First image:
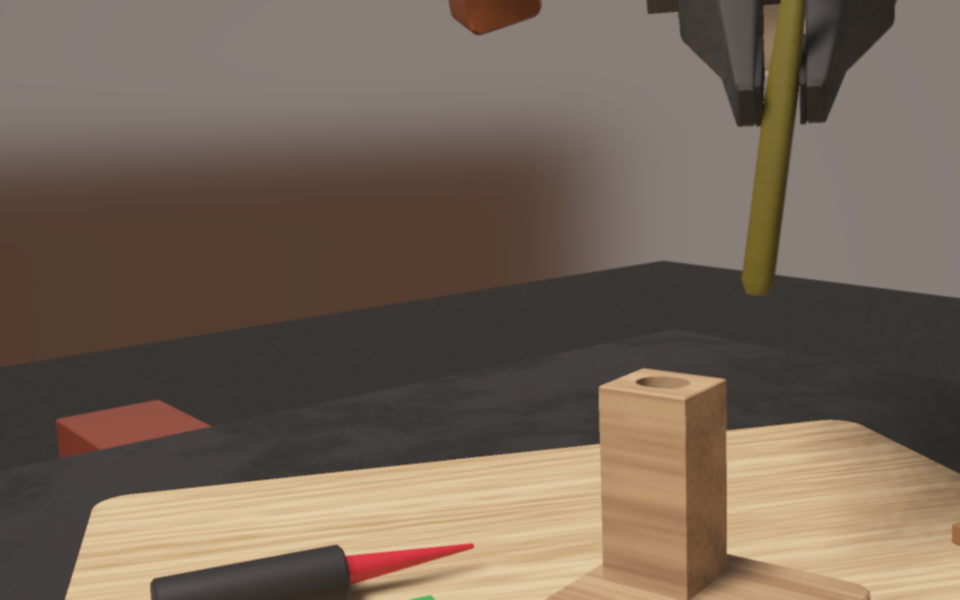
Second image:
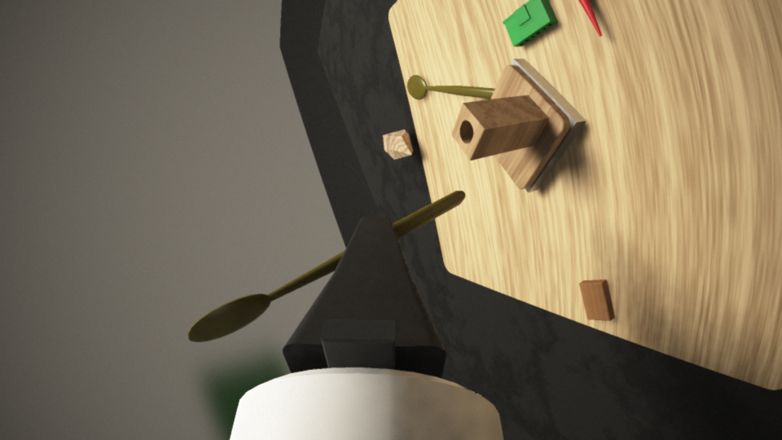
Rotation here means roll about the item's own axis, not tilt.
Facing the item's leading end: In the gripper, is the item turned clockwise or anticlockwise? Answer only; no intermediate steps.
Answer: anticlockwise
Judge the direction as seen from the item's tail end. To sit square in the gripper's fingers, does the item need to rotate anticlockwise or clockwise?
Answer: anticlockwise
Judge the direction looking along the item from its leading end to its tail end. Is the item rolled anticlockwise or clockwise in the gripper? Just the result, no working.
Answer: anticlockwise
